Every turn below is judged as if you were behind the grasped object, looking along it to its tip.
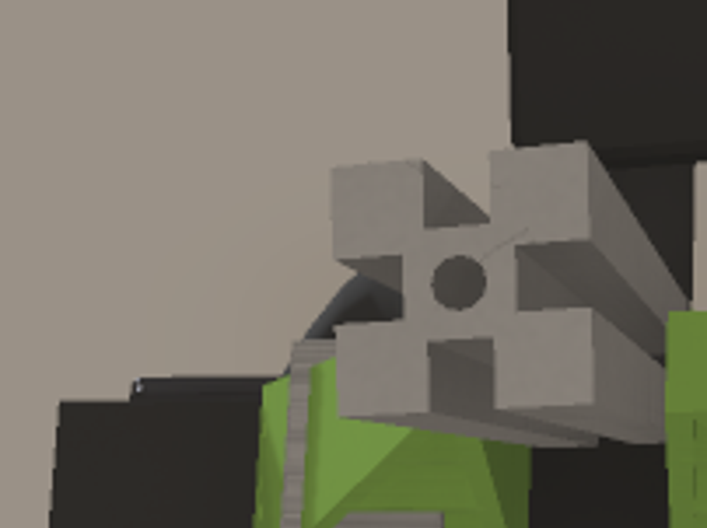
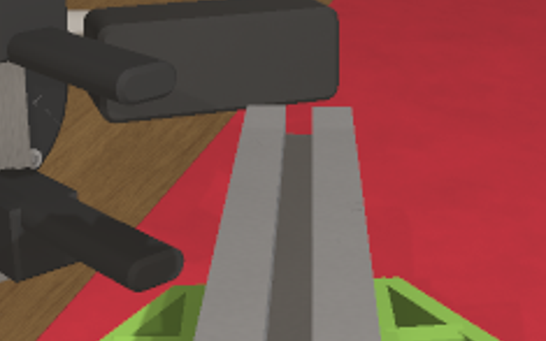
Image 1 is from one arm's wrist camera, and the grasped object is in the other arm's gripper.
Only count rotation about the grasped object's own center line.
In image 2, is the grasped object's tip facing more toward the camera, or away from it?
Away

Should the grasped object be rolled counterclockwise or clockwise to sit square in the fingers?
Counterclockwise
